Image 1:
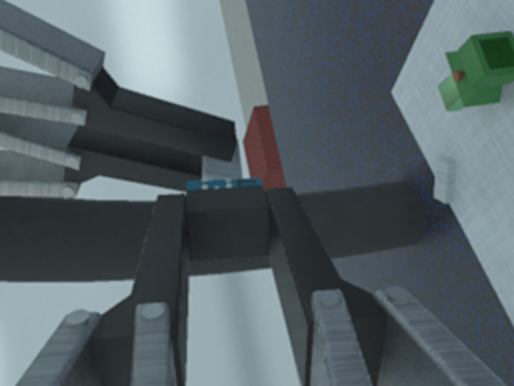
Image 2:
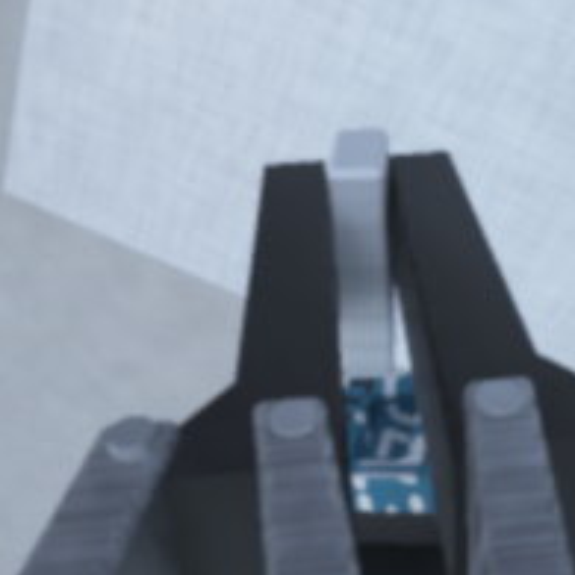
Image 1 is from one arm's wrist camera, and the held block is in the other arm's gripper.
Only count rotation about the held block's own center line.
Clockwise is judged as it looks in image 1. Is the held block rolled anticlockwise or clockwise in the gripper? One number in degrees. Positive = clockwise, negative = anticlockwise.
-8
